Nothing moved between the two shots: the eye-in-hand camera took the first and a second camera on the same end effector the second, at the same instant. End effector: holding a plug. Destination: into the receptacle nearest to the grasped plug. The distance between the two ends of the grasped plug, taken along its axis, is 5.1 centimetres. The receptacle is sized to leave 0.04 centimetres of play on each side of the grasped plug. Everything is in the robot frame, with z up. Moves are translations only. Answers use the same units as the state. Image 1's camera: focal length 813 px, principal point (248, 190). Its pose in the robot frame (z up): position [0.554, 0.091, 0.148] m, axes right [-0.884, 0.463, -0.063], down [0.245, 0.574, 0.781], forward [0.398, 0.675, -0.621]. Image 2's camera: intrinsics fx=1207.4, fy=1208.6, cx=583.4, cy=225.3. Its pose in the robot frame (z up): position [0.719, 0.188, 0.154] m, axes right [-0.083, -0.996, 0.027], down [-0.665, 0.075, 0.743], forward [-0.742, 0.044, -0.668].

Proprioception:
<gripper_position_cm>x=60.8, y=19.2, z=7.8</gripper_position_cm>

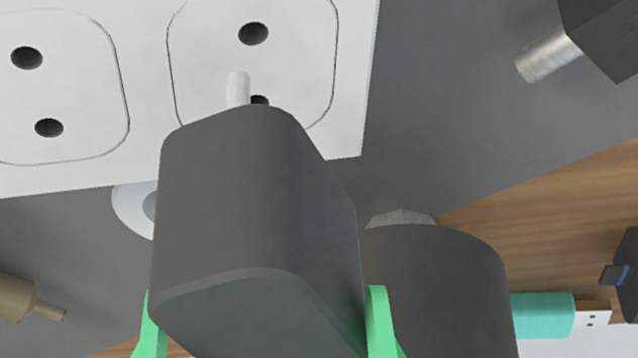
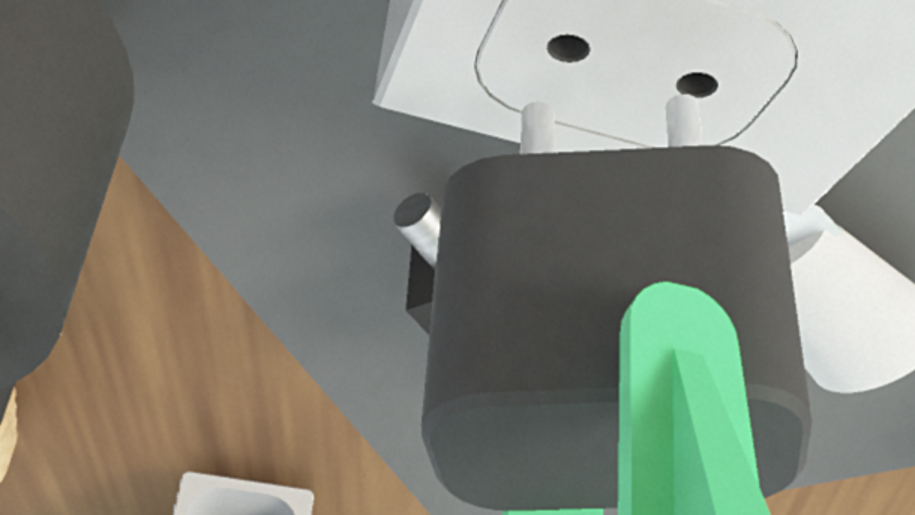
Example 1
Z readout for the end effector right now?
7.8 cm
